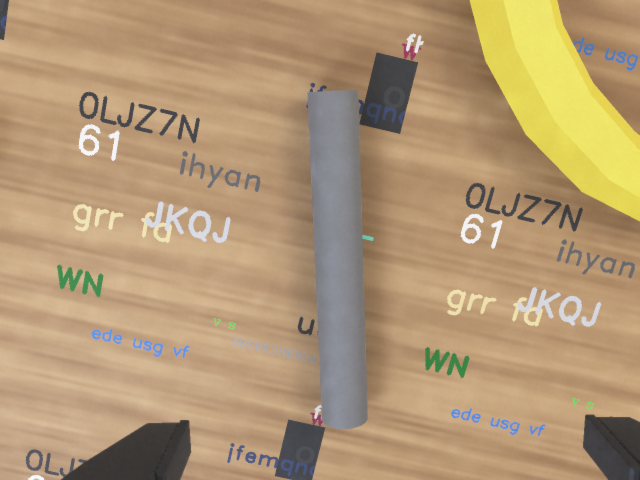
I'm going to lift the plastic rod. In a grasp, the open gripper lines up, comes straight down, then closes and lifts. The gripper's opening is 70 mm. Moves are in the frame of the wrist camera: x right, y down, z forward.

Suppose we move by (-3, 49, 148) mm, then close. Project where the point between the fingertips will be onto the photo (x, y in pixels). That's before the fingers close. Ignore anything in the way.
(341, 439)

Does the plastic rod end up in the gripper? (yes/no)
no

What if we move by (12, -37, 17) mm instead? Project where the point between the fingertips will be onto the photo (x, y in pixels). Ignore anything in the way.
(433, 227)

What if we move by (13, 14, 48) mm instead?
(418, 430)

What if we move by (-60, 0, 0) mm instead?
(51, 433)

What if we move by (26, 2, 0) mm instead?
(532, 444)

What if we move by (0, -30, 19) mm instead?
(376, 262)

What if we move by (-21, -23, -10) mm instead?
(264, 310)
